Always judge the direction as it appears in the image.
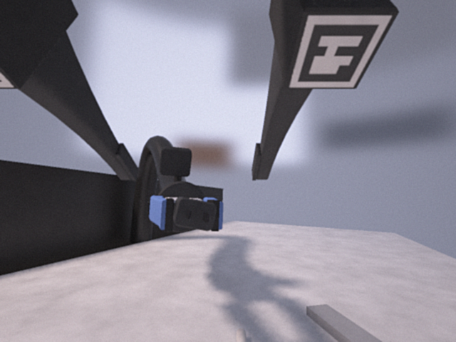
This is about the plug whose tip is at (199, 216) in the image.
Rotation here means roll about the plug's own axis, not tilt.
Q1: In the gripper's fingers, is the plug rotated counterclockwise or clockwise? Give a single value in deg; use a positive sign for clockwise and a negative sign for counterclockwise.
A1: 10
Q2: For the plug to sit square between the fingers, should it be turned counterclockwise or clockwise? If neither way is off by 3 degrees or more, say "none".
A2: Counterclockwise
